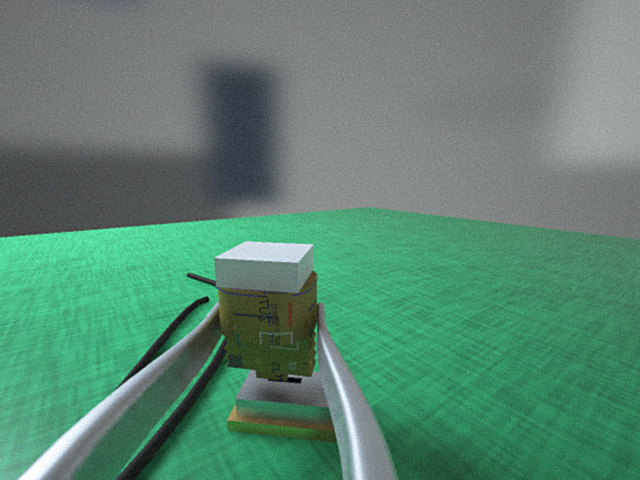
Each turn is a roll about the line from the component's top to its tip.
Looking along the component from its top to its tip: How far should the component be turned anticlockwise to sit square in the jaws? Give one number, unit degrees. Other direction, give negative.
11
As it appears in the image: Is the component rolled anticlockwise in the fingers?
no
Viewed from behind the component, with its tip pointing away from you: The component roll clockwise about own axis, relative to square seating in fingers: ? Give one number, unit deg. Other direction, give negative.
11
